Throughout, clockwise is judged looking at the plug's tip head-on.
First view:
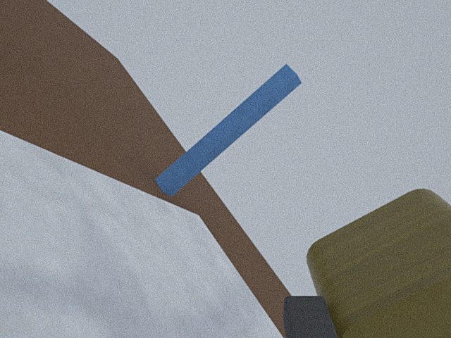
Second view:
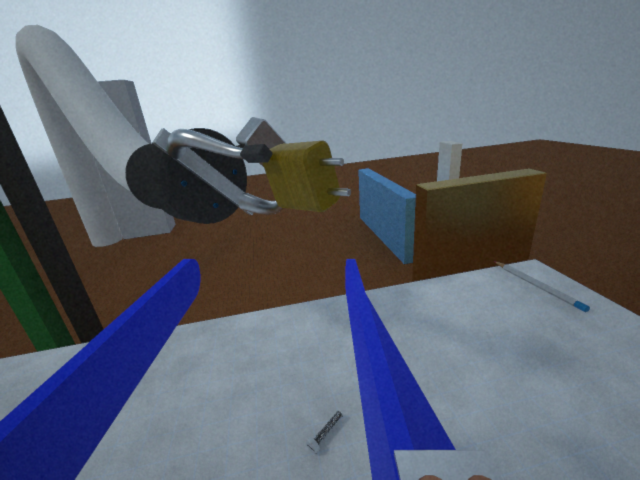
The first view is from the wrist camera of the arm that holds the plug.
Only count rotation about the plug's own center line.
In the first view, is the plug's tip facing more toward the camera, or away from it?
away
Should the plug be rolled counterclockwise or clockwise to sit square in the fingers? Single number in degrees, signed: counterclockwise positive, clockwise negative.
31
